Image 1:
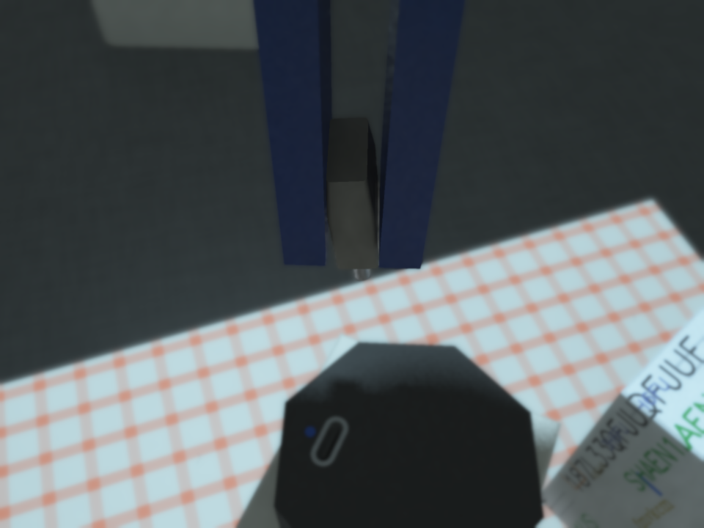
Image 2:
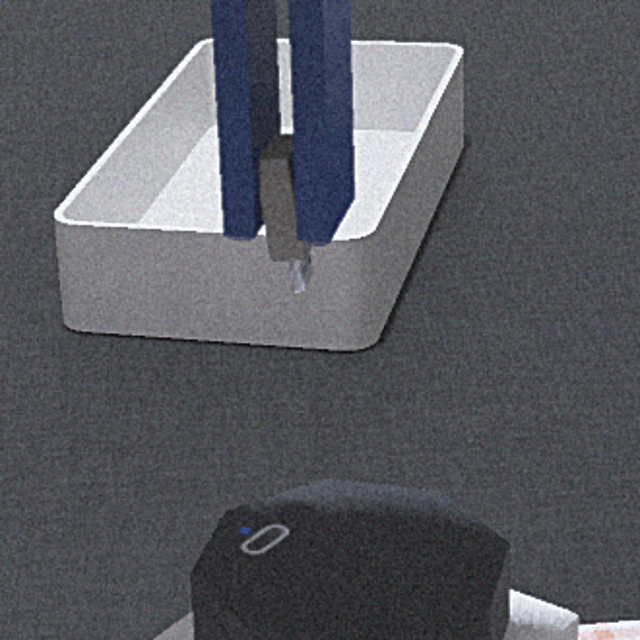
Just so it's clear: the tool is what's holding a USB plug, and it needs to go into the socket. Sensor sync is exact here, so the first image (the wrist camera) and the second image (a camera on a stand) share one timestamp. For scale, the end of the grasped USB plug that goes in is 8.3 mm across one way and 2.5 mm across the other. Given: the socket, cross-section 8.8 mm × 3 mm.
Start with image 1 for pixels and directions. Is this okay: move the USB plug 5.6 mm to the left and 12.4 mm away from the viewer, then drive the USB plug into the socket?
No. That move goes the wrong way. Swing the USB plug's rear end 5.7° to the right and 3.1° away from the viewer, pivoting on its tip. Twist it 22.9° clockwise, as seen from its rear end. Shift the USB plug 5.6 mm to the left and 12.4 mm toward the viewer. Then slide it straight in.
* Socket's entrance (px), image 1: (329, 440)
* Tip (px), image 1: (362, 259)
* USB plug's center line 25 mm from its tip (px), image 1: (347, 149)
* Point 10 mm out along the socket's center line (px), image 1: (328, 420)
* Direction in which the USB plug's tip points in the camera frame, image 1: [0.09, 0.54, 0.84]
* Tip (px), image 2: (302, 281)
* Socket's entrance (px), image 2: (265, 539)
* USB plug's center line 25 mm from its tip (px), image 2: (280, 146)
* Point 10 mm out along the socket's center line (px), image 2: (262, 488)
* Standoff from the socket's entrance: 43.6 mm
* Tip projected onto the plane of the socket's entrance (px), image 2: (311, 505)
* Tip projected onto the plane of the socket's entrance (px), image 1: (357, 383)
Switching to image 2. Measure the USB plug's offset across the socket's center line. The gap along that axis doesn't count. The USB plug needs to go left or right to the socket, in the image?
Left
